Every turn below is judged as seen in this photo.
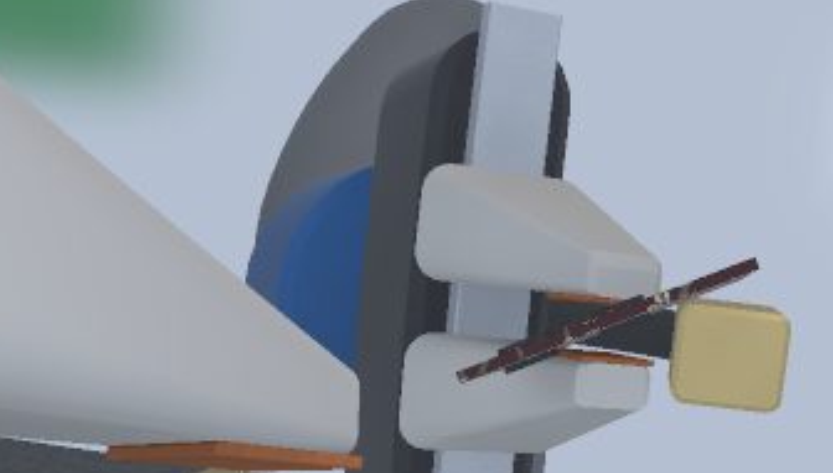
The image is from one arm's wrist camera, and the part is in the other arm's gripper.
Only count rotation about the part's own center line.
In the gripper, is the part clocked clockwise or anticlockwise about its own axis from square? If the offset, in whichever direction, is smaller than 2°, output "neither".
Anticlockwise

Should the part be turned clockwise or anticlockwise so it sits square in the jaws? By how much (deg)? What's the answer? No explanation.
Clockwise, 27°
